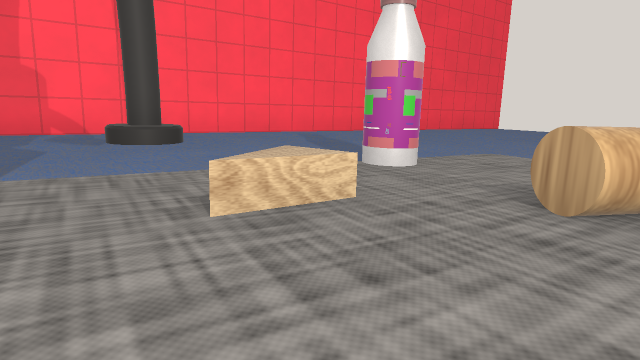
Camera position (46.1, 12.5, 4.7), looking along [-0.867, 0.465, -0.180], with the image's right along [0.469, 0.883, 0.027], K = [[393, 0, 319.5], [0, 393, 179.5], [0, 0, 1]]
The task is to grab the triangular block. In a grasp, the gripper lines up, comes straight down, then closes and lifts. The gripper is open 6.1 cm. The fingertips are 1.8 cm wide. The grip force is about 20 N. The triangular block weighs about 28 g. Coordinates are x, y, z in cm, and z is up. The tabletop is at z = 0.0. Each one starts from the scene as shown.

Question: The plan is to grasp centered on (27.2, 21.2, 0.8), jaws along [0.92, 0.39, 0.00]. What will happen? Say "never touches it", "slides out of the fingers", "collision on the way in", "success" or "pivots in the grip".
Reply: success

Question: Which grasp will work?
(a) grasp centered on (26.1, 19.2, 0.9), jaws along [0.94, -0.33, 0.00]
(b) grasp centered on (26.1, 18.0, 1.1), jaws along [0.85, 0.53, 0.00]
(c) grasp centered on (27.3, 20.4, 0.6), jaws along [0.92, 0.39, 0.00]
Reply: (c)

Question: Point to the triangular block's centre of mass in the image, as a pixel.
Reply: (289, 174)

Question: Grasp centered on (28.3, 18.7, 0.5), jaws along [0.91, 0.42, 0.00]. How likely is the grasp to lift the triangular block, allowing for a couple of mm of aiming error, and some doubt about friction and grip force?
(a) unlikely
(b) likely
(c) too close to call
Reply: b
